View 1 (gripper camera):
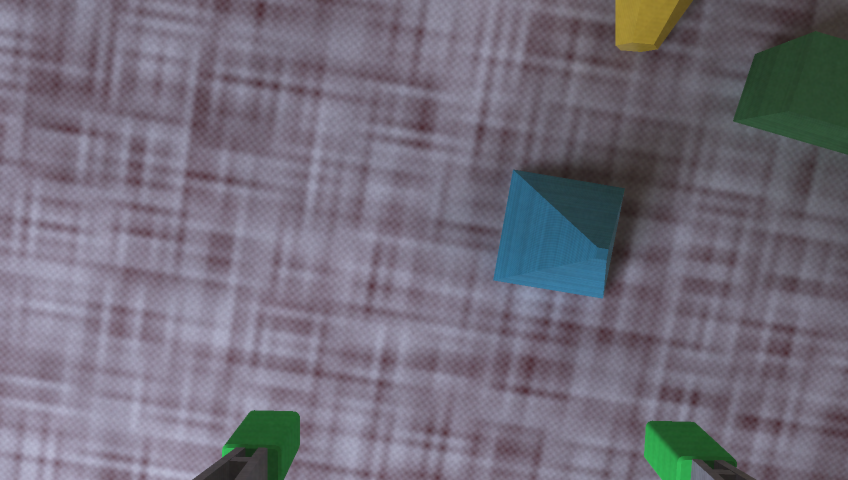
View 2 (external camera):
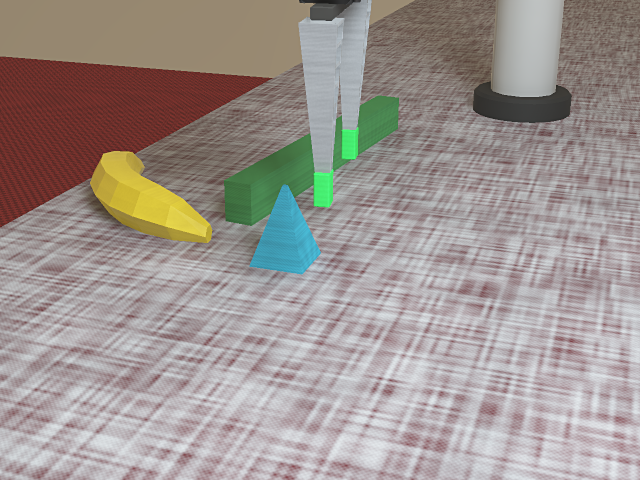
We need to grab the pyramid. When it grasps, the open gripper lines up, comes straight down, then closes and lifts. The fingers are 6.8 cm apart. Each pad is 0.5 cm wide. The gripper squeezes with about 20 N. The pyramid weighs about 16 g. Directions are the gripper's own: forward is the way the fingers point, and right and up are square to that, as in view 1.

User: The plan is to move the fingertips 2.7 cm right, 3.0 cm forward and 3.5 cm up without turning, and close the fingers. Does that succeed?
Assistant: Yes.

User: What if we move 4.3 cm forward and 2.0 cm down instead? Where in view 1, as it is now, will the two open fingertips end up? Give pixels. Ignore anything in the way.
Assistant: (332, 437) and (585, 444)

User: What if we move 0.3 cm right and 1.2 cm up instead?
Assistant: (315, 374) and (663, 383)

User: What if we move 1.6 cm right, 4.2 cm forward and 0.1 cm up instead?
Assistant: (393, 363) and (650, 369)

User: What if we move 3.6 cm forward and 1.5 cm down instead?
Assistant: (328, 430) and (593, 437)
